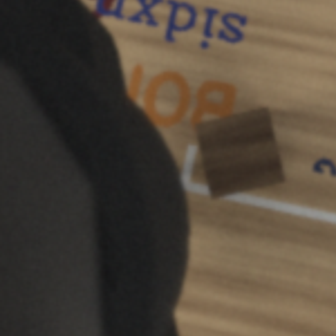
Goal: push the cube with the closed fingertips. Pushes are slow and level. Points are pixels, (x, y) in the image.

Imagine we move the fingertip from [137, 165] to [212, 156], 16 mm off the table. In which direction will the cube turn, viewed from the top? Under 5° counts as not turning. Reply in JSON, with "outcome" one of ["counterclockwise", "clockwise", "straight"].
{"outcome": "straight"}
